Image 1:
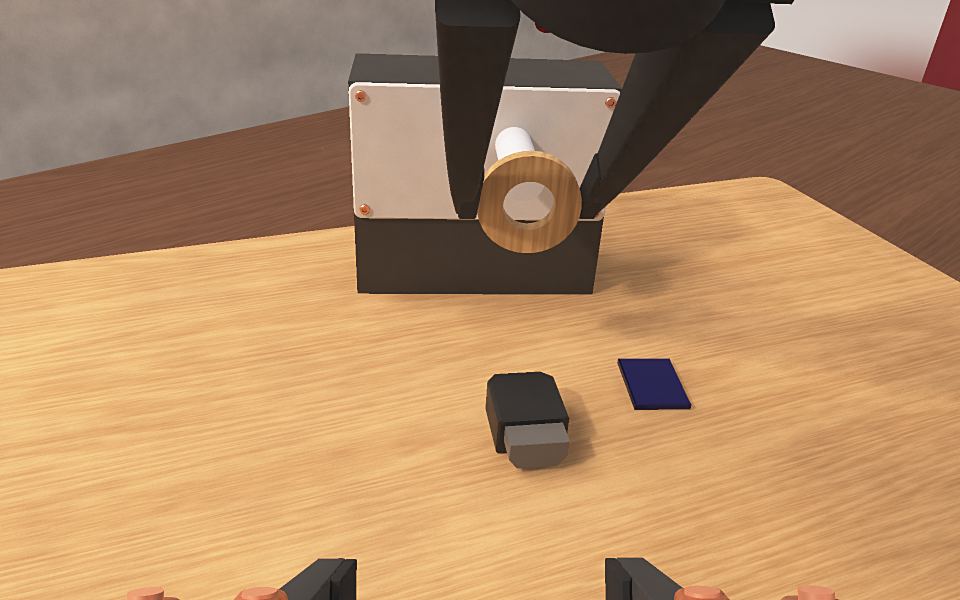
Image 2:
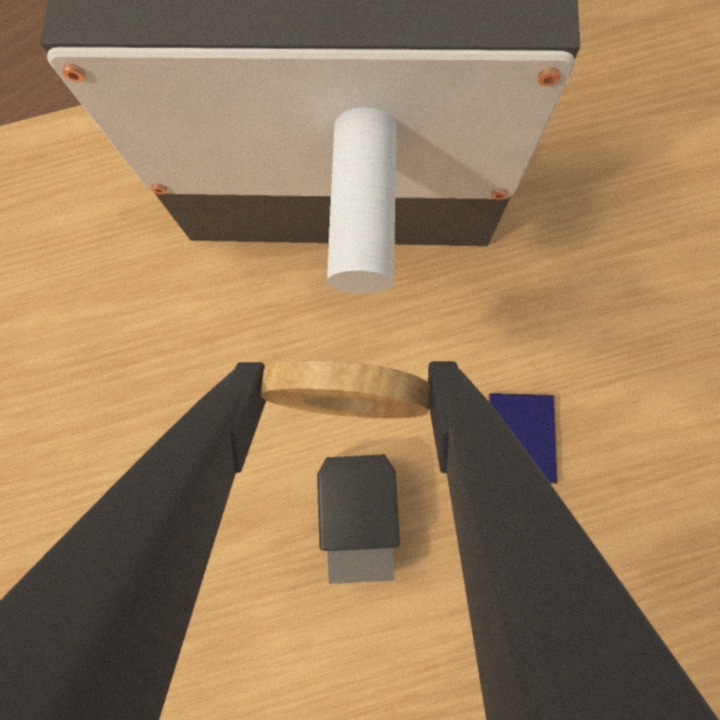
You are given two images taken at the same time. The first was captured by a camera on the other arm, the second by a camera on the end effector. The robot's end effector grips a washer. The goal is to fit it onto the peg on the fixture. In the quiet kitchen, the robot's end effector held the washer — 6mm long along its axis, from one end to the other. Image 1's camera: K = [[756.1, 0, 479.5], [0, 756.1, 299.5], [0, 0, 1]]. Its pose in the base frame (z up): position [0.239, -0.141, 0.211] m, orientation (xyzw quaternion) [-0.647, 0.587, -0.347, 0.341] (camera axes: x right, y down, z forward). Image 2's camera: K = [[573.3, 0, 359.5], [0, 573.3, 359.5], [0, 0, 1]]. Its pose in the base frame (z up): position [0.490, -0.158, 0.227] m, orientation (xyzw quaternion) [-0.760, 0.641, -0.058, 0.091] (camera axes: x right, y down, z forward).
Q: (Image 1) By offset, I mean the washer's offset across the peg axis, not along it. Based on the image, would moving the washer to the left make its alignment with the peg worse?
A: Yes
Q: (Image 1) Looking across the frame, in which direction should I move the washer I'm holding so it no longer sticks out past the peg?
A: To the right.
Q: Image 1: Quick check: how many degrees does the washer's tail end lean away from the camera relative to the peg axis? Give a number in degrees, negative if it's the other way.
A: -2
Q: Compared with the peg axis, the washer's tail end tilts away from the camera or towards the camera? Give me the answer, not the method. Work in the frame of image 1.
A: Towards
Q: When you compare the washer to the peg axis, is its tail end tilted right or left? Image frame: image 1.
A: Left
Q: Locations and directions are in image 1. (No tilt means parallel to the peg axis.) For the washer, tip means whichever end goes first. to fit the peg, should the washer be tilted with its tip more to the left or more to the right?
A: left
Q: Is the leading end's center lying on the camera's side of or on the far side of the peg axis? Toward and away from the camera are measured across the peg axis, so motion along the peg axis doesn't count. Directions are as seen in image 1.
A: Camera's side
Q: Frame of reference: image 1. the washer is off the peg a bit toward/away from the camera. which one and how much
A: toward, 4.5 mm
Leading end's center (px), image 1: (528, 199)
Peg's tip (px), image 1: (524, 182)
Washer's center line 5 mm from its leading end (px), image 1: (529, 205)
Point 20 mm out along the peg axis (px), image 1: (530, 202)
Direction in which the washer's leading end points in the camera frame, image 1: [-0.01, -0.51, 0.86]
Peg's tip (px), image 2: (360, 282)
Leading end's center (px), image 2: (347, 379)
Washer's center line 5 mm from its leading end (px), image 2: (345, 400)
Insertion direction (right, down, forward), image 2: [0.03, -0.98, 0.21]
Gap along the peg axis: 26.6 mm
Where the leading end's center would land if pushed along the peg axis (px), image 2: (351, 277)
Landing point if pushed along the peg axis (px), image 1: (520, 173)
